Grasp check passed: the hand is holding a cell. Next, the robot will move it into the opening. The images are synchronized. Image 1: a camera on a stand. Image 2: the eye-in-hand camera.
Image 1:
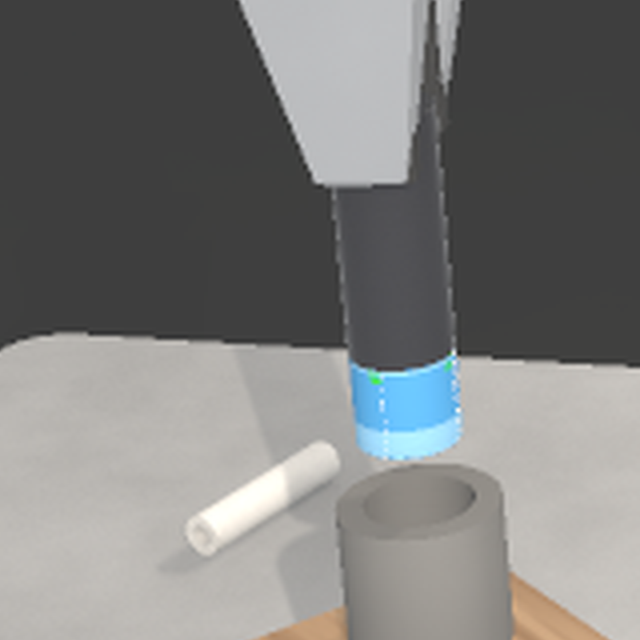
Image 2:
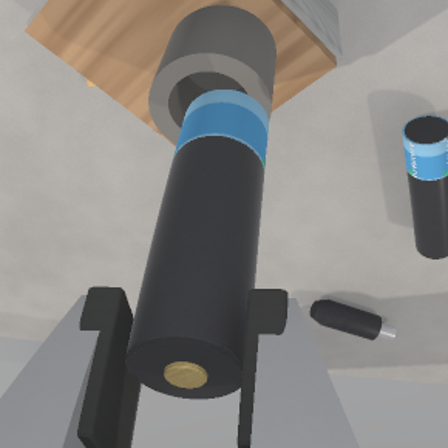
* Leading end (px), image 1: (409, 436)
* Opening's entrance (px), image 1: (419, 500)
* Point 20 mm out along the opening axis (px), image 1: (410, 408)
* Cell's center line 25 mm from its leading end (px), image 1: (399, 321)
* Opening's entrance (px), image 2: (209, 107)
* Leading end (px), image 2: (226, 123)
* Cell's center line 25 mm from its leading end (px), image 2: (214, 190)
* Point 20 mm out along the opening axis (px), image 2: (198, 152)
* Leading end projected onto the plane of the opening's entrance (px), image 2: (231, 99)
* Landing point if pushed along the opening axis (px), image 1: (414, 487)
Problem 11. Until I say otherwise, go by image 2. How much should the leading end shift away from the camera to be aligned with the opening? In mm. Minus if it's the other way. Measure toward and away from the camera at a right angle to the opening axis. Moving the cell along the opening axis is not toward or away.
+4
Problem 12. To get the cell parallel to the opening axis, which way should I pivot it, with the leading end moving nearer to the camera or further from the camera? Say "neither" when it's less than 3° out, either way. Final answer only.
neither
